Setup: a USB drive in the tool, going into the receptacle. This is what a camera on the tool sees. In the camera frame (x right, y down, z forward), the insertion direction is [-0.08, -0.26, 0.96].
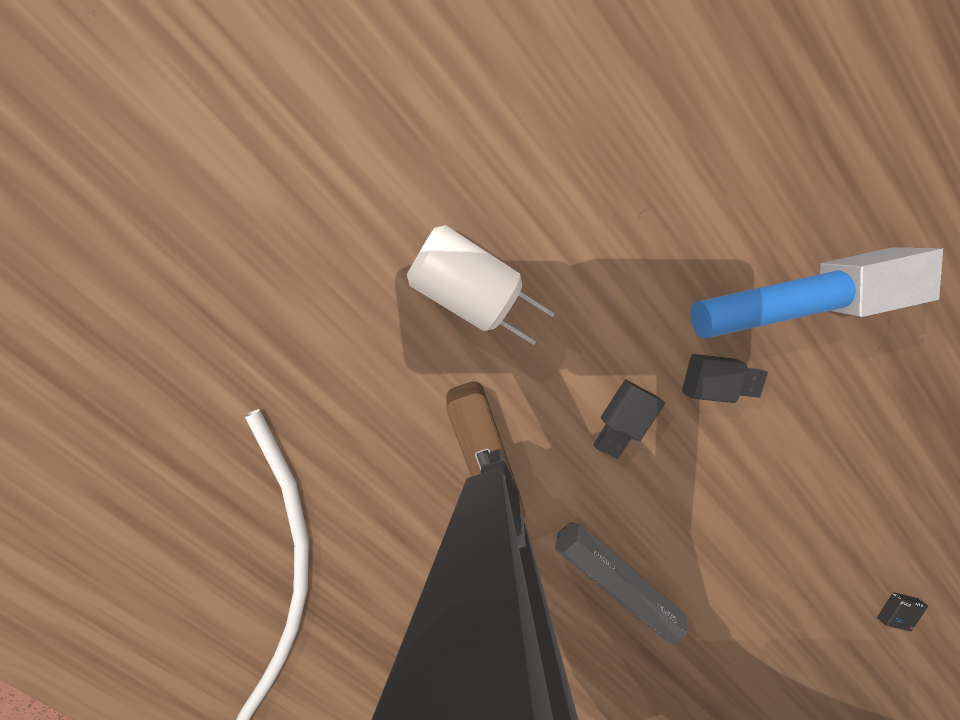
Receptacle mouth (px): [486, 464]
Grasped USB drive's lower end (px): [499, 461]
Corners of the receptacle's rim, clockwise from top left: [475, 453], [487, 449], [497, 475], [485, 479]
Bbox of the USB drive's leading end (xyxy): [489, 448, 509, 474]
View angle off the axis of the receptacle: 29°
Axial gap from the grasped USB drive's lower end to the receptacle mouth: 0.9 mm
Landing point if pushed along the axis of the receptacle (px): [499, 460]
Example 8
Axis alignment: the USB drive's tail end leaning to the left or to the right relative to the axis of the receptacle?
Left
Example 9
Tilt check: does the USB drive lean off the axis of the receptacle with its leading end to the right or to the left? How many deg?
Right, 7°
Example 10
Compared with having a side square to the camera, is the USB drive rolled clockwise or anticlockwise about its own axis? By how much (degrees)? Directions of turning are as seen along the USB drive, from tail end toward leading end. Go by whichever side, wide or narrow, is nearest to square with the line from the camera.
Anticlockwise, 19°
